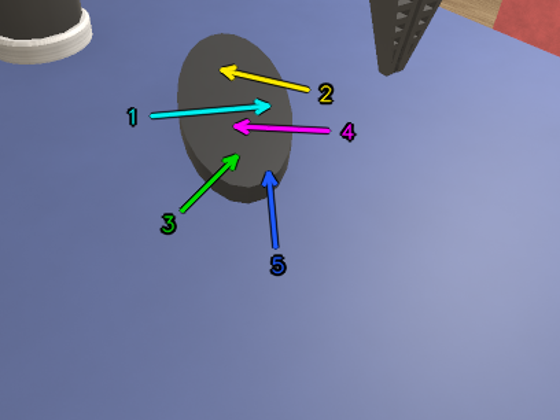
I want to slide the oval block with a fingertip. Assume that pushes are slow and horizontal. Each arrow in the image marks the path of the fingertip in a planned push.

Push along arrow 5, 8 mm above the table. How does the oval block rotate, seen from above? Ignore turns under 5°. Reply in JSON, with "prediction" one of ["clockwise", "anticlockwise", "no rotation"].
{"prediction": "no rotation"}
